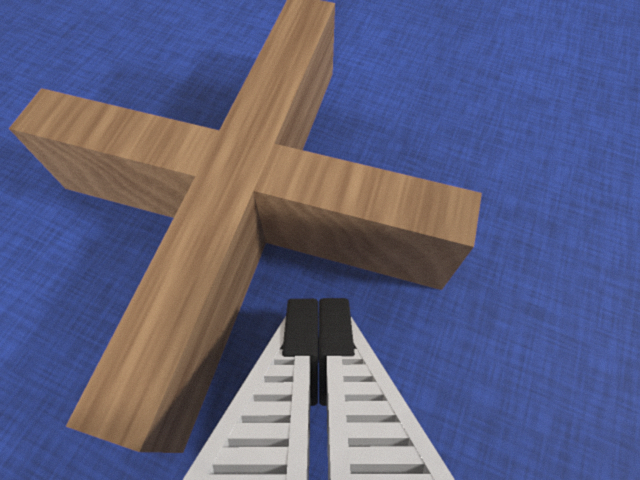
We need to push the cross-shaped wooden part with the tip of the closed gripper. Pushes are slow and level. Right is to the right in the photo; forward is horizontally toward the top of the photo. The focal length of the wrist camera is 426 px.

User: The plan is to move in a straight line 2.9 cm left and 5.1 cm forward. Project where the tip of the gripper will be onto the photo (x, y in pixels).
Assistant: (231, 171)

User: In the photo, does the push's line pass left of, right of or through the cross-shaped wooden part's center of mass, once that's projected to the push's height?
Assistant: Through it

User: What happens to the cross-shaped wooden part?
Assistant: It slides along with almost no turn.
